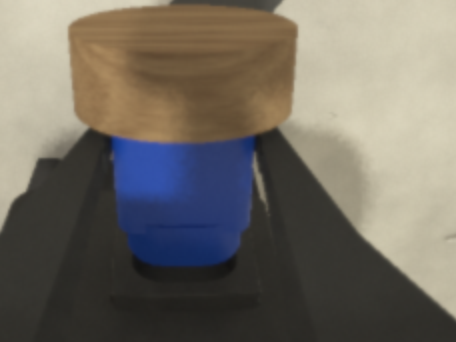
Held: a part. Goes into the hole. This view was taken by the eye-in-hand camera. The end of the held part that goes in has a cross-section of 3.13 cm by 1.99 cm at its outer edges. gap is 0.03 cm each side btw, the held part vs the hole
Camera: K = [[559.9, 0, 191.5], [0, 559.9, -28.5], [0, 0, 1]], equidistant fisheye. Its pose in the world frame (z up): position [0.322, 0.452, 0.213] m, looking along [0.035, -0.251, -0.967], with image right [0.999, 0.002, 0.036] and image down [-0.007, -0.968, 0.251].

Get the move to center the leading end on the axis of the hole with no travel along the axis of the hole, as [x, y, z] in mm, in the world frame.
[0.2, 0.0, -5.8]
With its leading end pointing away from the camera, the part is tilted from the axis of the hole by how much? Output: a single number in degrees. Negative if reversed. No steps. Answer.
0
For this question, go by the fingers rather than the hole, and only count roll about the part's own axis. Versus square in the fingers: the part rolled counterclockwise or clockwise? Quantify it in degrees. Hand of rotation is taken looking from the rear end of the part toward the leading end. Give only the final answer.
1° counterclockwise
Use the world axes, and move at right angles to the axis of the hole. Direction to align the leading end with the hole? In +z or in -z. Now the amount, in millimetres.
5.8 mm -z
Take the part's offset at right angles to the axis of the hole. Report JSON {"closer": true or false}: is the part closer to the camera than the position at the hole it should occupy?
{"closer": true}
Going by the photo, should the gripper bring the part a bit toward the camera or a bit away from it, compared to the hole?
A bit away from the camera, 5.8 mm.
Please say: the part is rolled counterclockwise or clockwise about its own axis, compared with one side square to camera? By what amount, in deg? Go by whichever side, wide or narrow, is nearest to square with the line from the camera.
0°
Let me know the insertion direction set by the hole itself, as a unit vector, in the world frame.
[0.00, -1.00, 0.00]
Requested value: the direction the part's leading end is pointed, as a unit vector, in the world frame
[0.00, -1.00, 0.00]
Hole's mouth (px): [184, 258]
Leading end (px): [184, 242]
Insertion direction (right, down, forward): [0.00, 0.97, 0.25]
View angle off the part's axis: 48°
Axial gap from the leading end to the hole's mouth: 11.9 mm
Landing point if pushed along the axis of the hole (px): [184, 271]
